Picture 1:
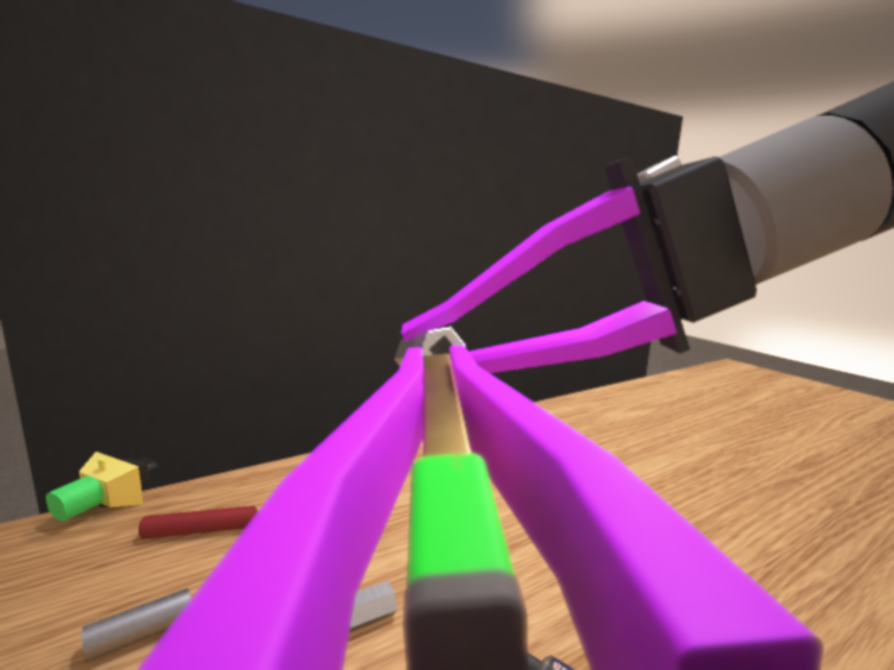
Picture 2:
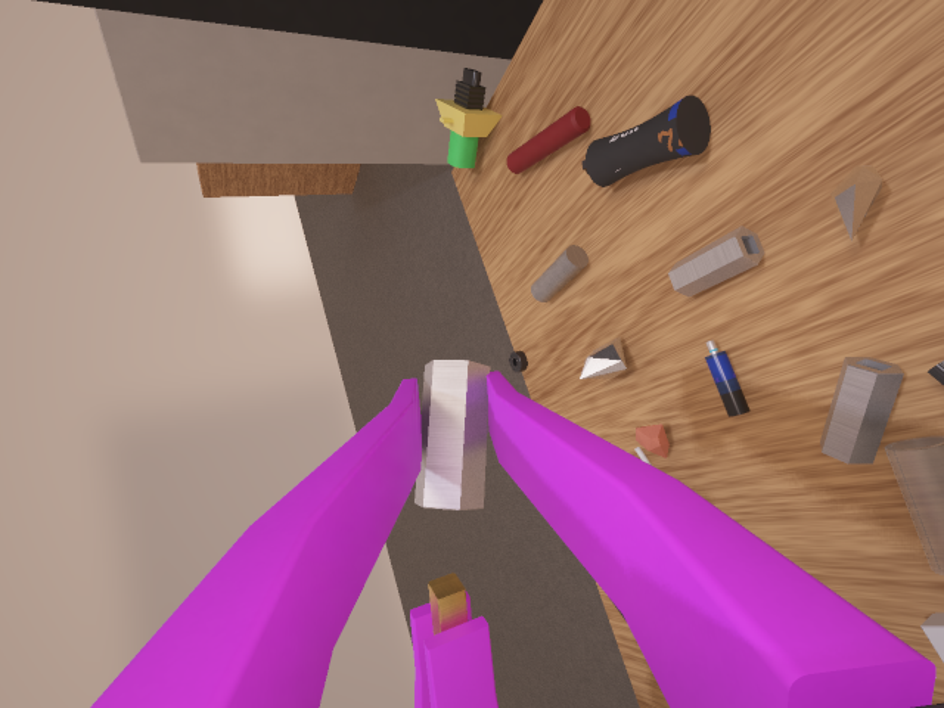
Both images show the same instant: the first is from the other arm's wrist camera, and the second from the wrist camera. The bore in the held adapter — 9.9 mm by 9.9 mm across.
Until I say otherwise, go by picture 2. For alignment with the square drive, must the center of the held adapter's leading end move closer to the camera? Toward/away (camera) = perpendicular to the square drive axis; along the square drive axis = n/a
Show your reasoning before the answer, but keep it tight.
Picture 2: leading end at [448, 506], square drive at [446, 585]
Picture 1: leading end at [443, 350], square drive at [436, 367]
Let g be the gap along the axis, d the offset away from picture 2's camera, and s the offset to the right in picture 2
s ≈ 2.9 mm
In picture 2 it looks 21.3 mm out along the axis: 0.8 g + 0.61 d - 0.01 s = 21.3
In picture 1 it looks 3.9 mm across the axis (right is positive): -0.96 d + 0.27 s = 3.9
Solving: g = 29.1 mm, d = -3.2 mm
Answer: no
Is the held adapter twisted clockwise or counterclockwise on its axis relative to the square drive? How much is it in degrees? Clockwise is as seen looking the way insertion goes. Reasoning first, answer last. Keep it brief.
Across its leading end, its midline runs from [416, 504] to [481, 508]
Matched to the square drive, that would run from [416, 506] to [478, 506]
So it's rolled about 35° clockwise
Answer: clockwise, 35 degrees
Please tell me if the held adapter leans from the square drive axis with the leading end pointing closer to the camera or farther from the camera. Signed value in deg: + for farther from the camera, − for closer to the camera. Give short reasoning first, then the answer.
If it were straight, the held adapter would be seen about 61° from end-on
It's seen about 85° from end-on
Its tail end leans 85 - 61 = 24° farther from the camera, so its leading end points closer to the camera
Answer: -24
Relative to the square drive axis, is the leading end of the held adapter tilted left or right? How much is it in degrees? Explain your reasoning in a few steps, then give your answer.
Leading end at [448, 506]
30 mm back along its center line: [454, 406]
If it were straight, that would be at [440, 411]
The difference has a component of 15.9 px right
At about 3.33 px/mm, that's 15.9 / 3.33 = 4.8 mm
Its tail end leans asin(4.8 / 30) = 9° that way, so its leading end points left
Answer: left, 9 degrees
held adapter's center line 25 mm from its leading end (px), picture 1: [425, 353]
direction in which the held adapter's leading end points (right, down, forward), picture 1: [0.36, -0.09, -0.93]
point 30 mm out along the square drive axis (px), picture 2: [438, 499]
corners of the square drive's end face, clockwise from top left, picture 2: [427, 581], [454, 572], [466, 589], [437, 599]
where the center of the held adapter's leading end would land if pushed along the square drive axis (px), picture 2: [456, 591]
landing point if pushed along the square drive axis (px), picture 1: [447, 370]
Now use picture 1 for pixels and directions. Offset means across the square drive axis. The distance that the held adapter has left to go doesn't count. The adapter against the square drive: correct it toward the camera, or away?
toward the camera
